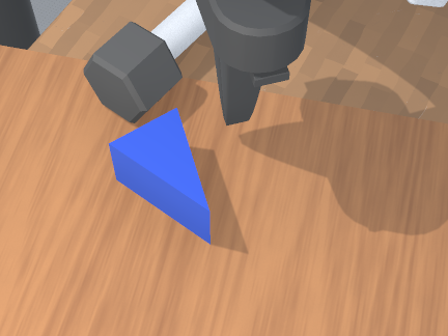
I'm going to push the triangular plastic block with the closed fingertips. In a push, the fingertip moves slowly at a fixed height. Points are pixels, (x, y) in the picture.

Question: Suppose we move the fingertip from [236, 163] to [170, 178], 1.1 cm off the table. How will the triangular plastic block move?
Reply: It slides along with almost no turn.
